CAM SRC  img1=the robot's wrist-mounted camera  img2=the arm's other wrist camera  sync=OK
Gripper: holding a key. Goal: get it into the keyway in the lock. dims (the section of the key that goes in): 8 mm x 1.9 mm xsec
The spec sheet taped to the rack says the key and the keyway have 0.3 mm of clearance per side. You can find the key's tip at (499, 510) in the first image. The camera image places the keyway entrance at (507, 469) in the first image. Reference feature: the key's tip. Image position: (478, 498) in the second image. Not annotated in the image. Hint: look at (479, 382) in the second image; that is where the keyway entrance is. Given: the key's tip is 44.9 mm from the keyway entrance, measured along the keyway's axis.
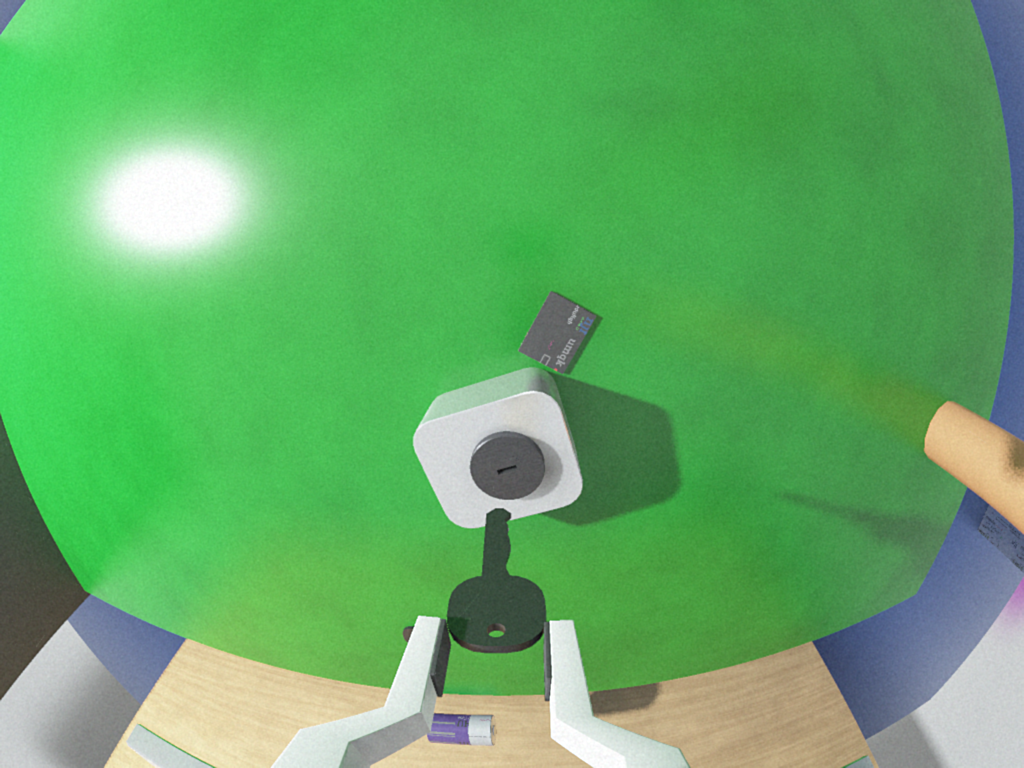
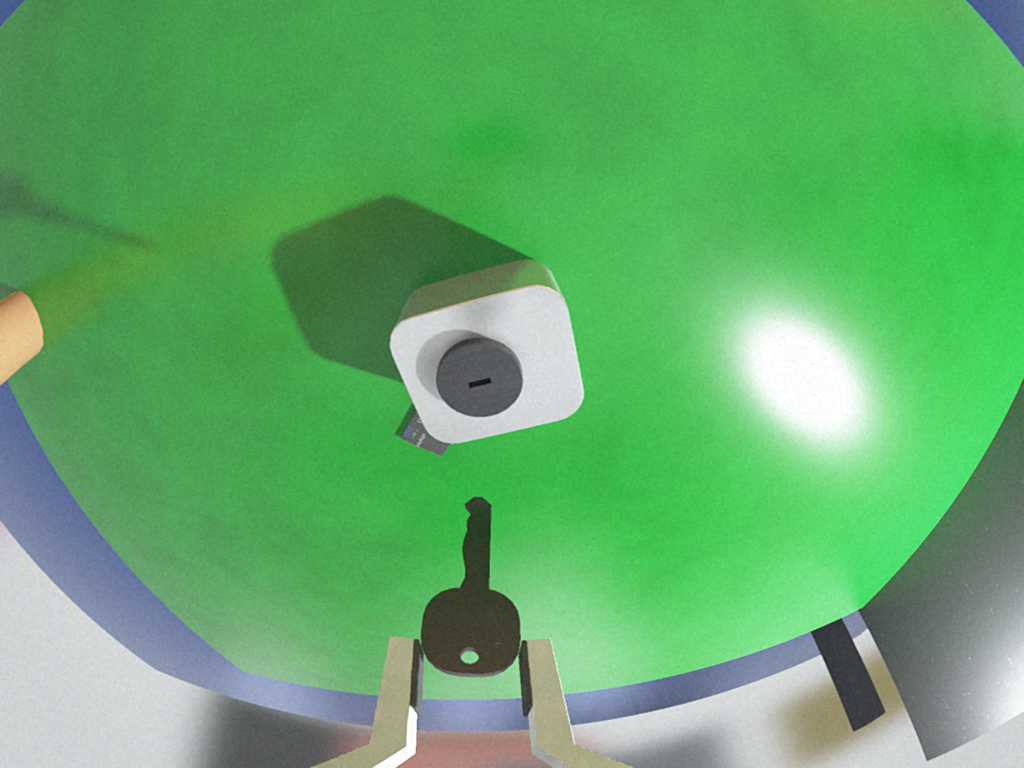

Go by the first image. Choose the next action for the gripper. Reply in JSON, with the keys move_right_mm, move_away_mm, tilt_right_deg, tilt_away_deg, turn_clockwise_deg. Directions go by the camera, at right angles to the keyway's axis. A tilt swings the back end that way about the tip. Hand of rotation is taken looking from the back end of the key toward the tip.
{"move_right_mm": 1.3, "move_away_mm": 11.7, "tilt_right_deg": -2, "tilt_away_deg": 1, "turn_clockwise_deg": -17}
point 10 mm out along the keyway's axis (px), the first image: (506, 482)
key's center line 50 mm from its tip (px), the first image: (496, 638)
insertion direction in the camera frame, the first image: [0.02, -0.31, 0.95]
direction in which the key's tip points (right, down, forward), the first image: [-0.03, -0.30, 0.95]
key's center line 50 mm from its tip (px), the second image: (469, 662)
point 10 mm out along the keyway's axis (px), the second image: (479, 398)
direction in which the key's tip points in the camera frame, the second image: [-0.02, -0.54, 0.84]
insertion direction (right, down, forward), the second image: [-0.07, -0.53, 0.85]
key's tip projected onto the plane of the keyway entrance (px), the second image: (479, 409)
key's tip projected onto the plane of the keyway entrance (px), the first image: (506, 445)

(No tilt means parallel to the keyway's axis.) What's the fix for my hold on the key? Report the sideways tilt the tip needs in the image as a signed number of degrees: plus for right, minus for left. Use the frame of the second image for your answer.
-3°

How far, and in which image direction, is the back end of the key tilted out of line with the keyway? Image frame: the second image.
3° to the left
